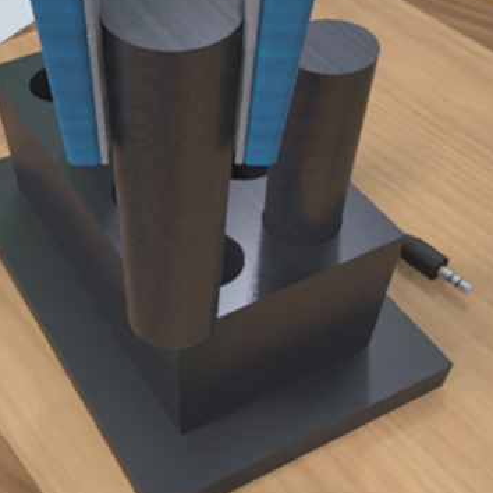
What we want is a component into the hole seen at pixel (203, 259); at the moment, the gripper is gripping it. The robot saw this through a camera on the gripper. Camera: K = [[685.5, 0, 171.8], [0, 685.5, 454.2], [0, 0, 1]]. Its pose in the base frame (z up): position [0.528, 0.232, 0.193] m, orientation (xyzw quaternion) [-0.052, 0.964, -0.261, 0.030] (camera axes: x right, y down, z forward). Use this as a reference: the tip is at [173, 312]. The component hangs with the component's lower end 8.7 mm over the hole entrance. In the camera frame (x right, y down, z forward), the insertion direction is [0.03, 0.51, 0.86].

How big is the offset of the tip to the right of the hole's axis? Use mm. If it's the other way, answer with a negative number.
-8
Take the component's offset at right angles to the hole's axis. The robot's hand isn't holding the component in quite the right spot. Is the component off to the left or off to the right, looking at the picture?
It's off to the left.
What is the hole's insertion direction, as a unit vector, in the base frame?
[0.00, 0.00, -1.00]
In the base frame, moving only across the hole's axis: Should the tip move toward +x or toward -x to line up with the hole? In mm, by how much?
-x, 5 mm
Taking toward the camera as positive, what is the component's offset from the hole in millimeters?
27 mm
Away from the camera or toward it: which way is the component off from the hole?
toward
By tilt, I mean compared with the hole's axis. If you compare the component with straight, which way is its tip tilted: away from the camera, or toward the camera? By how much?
Away from the camera, 3 degrees
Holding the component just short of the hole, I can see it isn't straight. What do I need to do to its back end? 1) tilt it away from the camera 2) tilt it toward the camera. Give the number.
1
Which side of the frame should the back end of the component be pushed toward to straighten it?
Left
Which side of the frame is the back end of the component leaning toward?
Right
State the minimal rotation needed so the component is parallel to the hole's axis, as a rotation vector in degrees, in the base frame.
[3, 2, 0]
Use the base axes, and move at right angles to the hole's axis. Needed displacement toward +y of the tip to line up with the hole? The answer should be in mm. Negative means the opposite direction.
-27
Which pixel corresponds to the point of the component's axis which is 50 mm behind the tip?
[172, 129]
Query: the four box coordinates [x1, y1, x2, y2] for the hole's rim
[162, 230, 245, 289]
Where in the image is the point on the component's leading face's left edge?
[127, 312]
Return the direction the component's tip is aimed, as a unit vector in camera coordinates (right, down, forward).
[0.00, 0.45, 0.89]
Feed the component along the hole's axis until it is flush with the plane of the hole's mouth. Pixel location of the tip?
[174, 336]
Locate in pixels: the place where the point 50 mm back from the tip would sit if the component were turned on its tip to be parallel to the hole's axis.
[164, 119]
